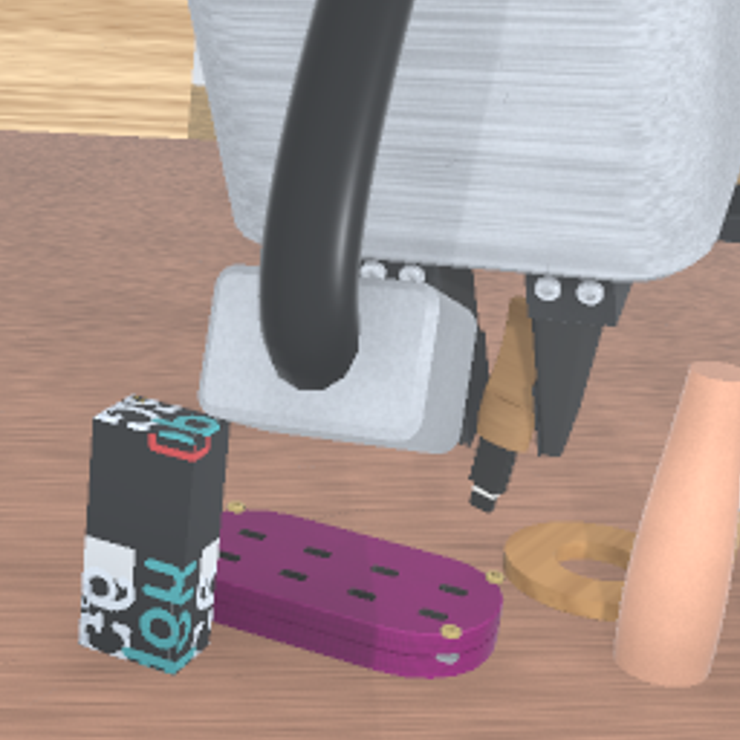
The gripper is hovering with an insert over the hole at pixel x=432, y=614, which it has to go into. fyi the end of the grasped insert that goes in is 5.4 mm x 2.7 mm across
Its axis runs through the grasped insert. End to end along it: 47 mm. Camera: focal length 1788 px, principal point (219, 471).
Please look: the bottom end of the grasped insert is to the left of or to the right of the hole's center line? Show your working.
Tip at (481, 507), hole at (432, 614)
Gap along the axis ≈ 23.5 mm
Pushed straight in, it lands at (465, 603)
Its miss has a component of 31.1 px to the right
Scale that way ≈ 4.59 px/mm
Offset = 31.1 / 4.59 = 6.8 mm
Answer: Right

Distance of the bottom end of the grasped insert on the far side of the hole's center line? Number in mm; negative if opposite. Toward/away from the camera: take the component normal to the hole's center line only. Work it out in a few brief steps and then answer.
Tip at (481, 507), hole at (432, 614)
Gap along the axis ≈ 23.5 mm
Pushed straight in, it lands at (465, 603)
Its miss has a component of 15.8 px further from the camera
Scale that way ≈ 2.01 px/mm
Offset = 15.8 / 2.01 = 7.9 mm
Answer: 7.9
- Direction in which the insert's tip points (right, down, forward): [-0.18, 0.87, 0.45]
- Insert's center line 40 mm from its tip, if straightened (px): (508, 332)
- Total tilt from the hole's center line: 7 deg
